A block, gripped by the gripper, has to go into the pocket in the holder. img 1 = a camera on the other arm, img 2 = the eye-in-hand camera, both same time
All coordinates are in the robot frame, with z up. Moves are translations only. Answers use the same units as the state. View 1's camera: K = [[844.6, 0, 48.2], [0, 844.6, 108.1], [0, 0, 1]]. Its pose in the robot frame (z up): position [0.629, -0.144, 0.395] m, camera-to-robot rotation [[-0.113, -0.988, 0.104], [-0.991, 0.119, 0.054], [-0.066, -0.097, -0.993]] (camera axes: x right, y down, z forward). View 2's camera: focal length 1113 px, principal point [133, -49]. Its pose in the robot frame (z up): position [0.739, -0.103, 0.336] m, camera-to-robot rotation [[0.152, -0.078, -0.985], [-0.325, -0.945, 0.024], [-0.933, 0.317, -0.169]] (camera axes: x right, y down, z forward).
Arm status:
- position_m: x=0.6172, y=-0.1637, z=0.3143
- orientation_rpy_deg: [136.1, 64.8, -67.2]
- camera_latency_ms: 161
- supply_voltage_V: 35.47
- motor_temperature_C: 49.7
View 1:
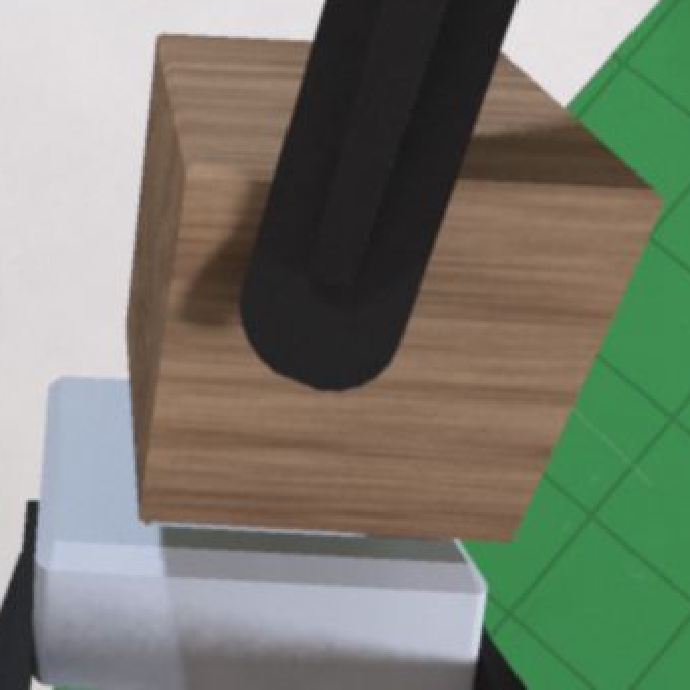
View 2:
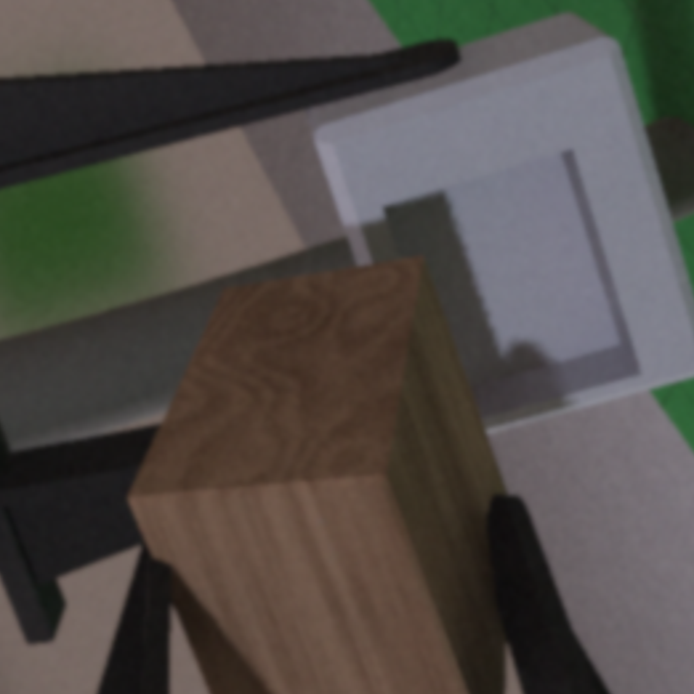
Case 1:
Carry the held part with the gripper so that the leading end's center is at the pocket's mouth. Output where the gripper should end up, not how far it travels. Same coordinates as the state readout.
x=0.6042, y=-0.1646, z=0.2865
